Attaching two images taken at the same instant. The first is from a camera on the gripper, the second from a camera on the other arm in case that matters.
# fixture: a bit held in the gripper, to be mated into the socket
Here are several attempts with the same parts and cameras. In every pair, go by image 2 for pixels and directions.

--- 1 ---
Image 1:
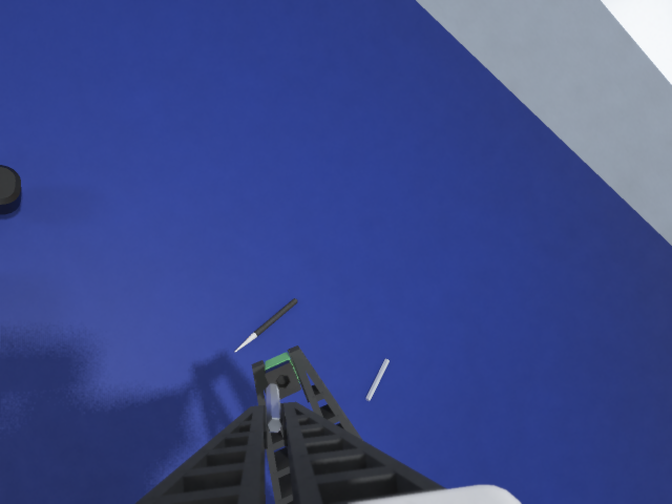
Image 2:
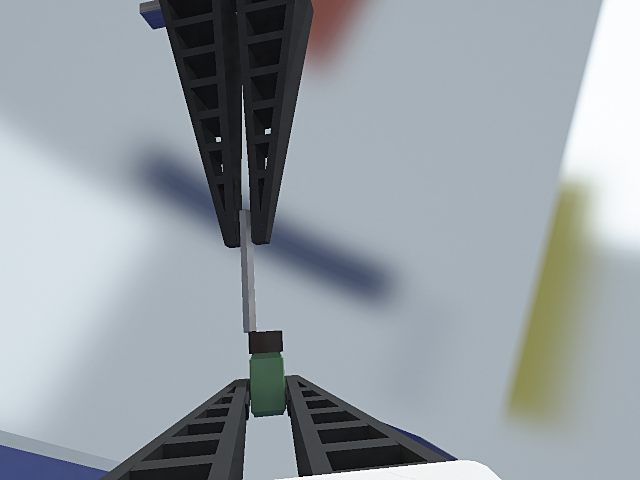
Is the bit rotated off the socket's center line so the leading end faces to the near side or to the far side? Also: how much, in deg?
0 degrees
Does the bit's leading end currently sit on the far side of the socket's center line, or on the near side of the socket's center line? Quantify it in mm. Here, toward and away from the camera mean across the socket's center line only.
0.9 mm to the near side
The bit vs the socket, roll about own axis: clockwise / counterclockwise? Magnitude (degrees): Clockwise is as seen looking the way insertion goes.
2 degrees clockwise
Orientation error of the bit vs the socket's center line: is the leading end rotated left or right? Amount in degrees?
0 degrees
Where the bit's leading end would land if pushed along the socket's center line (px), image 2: (250, 332)

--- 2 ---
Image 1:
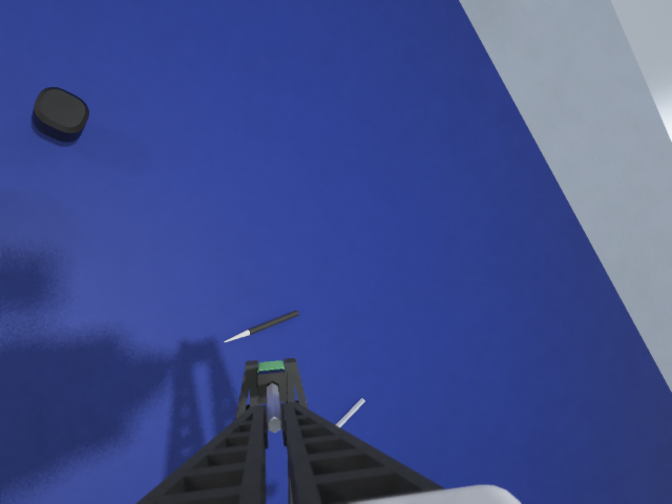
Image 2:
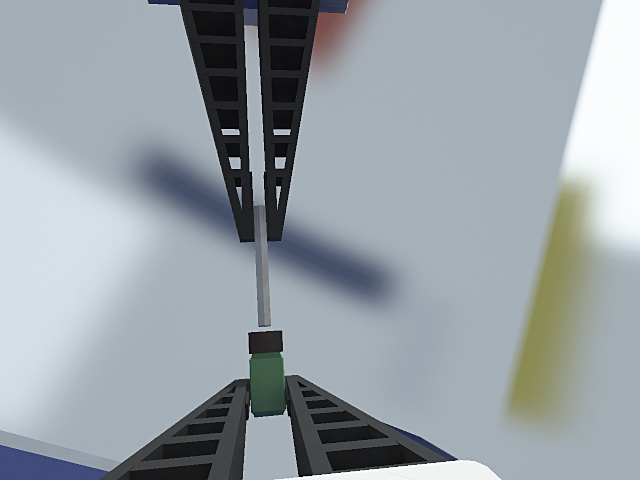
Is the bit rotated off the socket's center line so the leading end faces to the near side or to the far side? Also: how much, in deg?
0 degrees
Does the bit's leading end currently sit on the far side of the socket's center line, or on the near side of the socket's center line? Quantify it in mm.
0.0 mm
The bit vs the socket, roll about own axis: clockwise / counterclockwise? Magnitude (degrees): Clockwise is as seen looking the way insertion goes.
0 degrees
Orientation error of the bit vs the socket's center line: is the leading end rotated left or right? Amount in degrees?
0 degrees
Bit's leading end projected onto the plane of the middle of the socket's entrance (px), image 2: (264, 332)

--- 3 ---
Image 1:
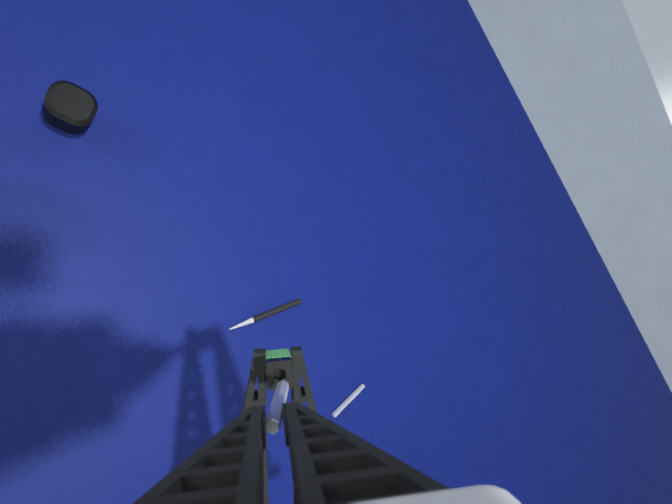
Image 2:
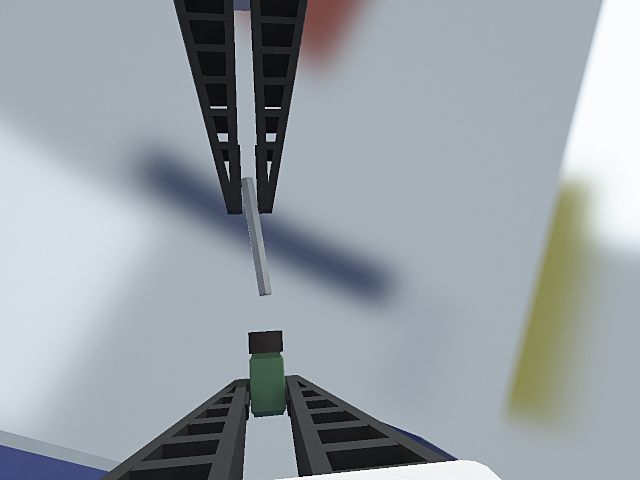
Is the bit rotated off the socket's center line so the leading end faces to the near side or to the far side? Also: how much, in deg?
0 degrees
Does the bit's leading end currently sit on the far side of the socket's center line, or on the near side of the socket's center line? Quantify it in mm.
1.2 mm to the near side
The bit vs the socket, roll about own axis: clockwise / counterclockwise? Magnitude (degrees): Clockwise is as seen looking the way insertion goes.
1 degree counterclockwise
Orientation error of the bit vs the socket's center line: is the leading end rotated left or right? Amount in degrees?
7 degrees right
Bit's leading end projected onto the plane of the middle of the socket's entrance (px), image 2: (267, 331)
